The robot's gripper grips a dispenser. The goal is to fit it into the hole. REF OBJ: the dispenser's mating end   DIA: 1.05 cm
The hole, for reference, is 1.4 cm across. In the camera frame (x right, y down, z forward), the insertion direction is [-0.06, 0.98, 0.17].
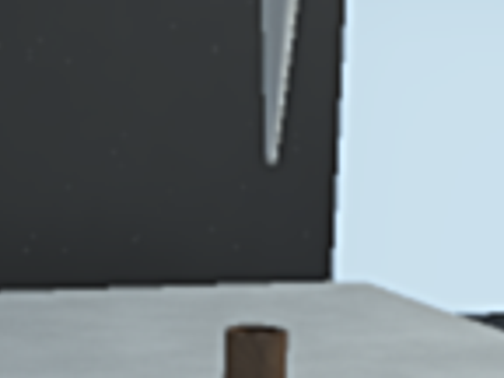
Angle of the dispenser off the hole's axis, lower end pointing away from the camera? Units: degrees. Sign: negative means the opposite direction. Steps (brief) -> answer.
If it were straight, the dispenser would be seen about 83° from end-on
It's seen about 84° from end-on
Its top leans 84 - 83 = 1° away from the camera, so its lower end points toward the camera
=> -1
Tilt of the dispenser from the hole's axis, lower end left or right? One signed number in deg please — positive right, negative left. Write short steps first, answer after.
Lower end at x=271, y=161
30 mm back along its center line: x=276, y=48
If it were straight, that would be at x=275, y=48
The difference has a component of 1.0 px right
At about 3.83 px/mm, that's 1.0 / 3.83 = 0.3 mm
Its top leans asin(0.3 / 30) = 1° that way, so its lower end points left
=> -1
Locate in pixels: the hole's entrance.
x=256, y=329
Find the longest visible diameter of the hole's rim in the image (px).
53 px
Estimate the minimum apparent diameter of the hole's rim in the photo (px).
10 px
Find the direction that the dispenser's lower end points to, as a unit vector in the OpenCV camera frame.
[-0.07, 0.98, 0.16]
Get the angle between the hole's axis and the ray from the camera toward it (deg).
80 degrees
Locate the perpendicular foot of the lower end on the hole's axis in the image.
x=263, y=163
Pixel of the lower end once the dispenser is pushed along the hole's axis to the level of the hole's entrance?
x=263, y=326
